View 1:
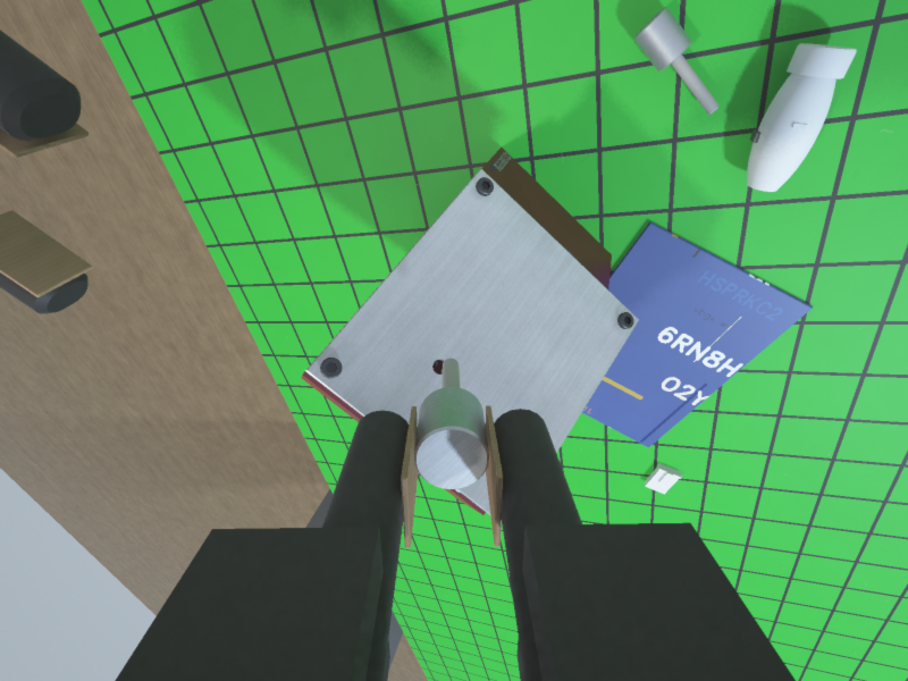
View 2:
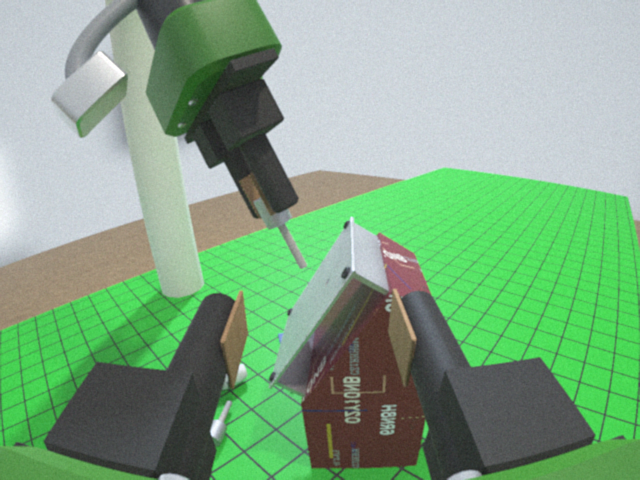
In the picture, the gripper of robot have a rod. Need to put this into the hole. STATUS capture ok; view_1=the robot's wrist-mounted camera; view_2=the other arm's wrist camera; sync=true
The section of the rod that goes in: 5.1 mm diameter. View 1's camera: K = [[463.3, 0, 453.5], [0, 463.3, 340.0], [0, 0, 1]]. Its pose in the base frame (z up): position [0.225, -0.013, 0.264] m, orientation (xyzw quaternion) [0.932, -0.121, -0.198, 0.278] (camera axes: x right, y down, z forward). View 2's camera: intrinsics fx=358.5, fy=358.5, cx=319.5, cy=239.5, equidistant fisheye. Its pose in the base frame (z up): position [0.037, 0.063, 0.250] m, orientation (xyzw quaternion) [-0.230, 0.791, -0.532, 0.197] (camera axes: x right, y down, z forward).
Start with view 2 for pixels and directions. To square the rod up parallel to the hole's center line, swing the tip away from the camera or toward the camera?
toward
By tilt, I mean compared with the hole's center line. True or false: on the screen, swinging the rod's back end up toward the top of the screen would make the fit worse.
True
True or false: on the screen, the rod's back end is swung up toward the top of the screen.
True
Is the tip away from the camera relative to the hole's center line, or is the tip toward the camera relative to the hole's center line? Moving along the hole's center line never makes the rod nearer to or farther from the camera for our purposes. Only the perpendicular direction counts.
toward
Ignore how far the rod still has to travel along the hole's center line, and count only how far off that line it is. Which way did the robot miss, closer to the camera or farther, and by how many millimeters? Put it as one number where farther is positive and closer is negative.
-1.7 mm
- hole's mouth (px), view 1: [440, 366]
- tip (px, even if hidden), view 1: [450, 365]
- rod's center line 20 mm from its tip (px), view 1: [451, 396]
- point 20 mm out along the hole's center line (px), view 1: [459, 362]
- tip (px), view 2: [303, 267]
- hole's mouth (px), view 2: [327, 282]
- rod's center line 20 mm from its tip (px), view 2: [288, 238]
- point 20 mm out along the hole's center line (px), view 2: [298, 266]
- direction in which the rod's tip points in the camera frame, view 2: [0.45, 0.87, 0.22]
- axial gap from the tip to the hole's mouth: 17.1 mm
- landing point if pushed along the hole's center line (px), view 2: [328, 280]
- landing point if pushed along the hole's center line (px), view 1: [434, 368]
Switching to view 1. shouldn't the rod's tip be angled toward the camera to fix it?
yes
